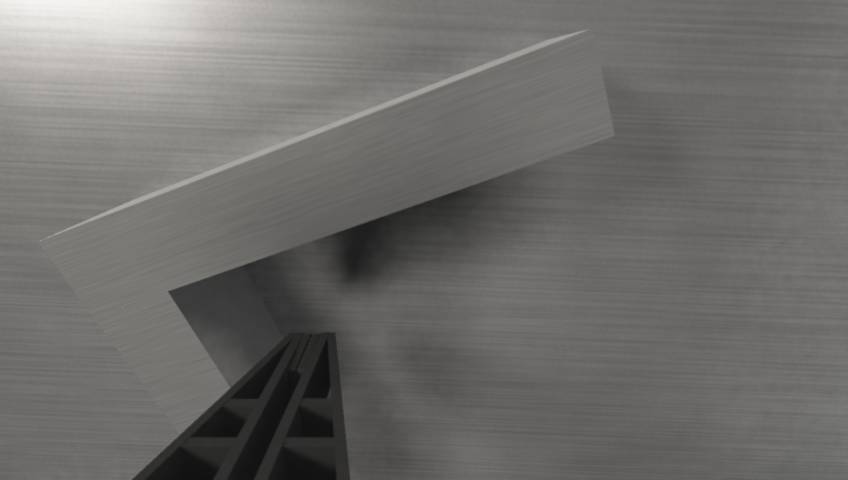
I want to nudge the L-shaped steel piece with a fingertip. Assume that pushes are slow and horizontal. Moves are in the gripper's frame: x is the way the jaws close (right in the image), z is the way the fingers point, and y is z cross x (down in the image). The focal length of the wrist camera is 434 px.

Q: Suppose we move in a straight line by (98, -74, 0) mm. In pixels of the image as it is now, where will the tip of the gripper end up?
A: (792, 21)

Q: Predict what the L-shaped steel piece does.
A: It slides along with almost no turn.
